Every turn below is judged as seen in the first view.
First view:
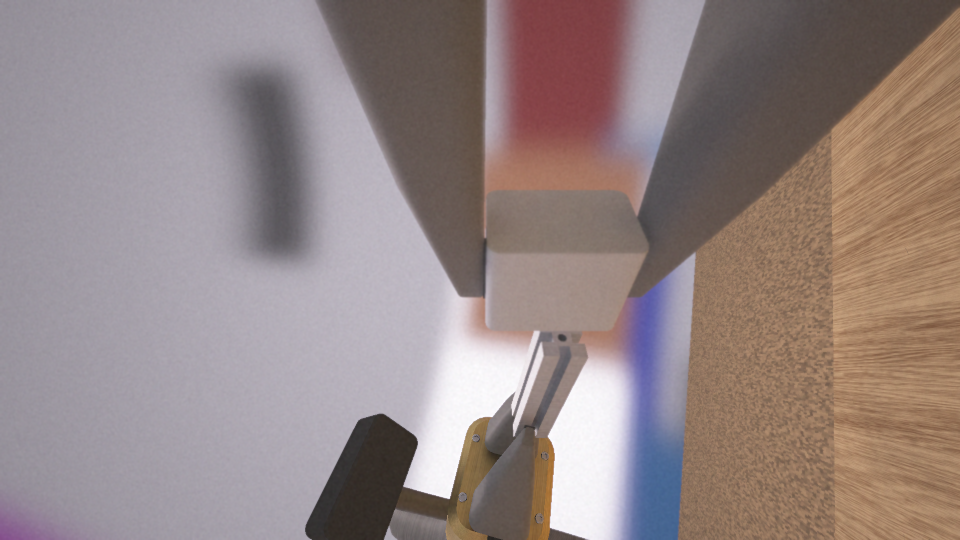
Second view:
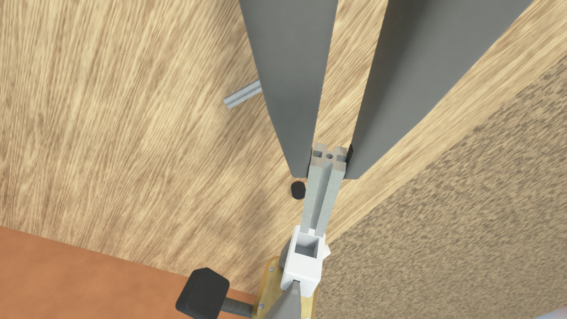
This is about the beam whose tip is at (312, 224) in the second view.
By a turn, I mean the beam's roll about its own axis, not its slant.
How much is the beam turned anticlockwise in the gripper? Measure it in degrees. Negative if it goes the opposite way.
13
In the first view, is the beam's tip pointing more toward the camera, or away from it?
Toward
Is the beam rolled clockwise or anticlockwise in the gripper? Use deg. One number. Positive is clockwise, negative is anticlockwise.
-13
